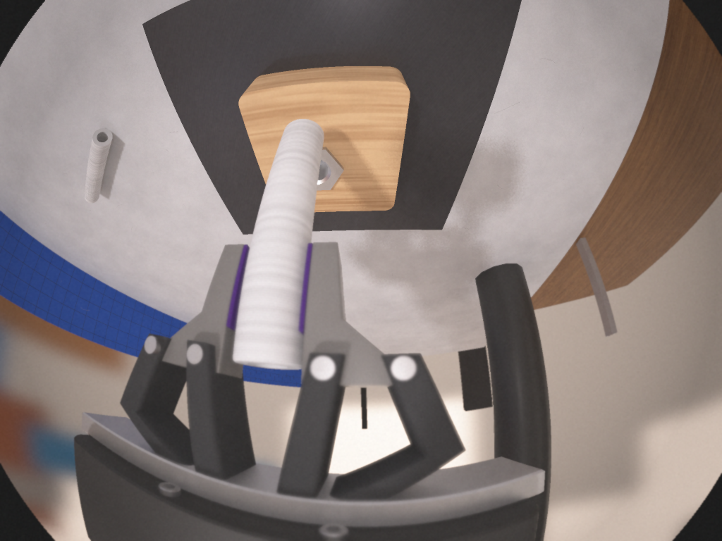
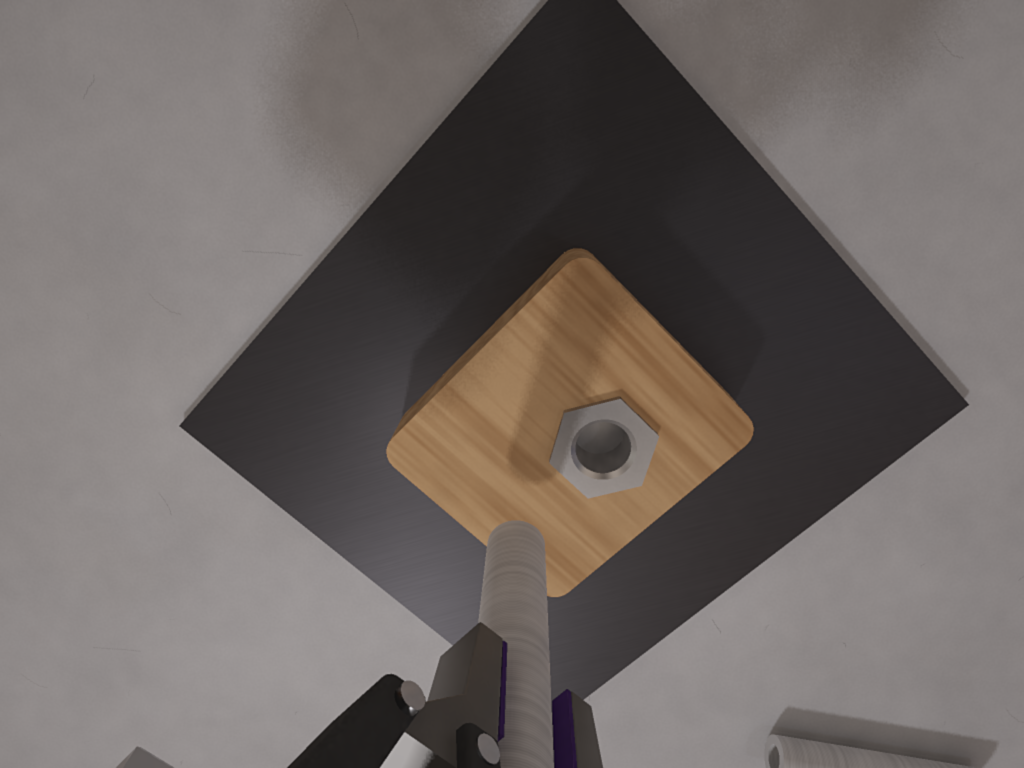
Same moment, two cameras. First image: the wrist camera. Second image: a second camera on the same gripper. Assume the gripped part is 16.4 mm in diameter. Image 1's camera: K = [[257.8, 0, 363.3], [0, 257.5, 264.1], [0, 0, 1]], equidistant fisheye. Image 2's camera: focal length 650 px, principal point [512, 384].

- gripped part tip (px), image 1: [303, 136]
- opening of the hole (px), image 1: [312, 171]
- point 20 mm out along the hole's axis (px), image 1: [308, 199]
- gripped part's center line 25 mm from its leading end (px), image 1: [293, 177]
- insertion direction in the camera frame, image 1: [-0.03, -0.88, 0.47]
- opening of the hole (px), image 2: [603, 450]
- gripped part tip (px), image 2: [516, 545]
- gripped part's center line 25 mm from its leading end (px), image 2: [514, 601]
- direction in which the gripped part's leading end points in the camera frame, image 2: [0.03, -0.31, 0.95]
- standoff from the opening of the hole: 16 mm
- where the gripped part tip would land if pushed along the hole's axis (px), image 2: [517, 516]
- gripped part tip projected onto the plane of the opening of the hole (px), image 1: [308, 116]
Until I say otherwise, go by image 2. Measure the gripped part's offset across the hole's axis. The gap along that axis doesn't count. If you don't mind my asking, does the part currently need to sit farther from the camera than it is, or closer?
closer
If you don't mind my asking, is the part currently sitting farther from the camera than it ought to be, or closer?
farther
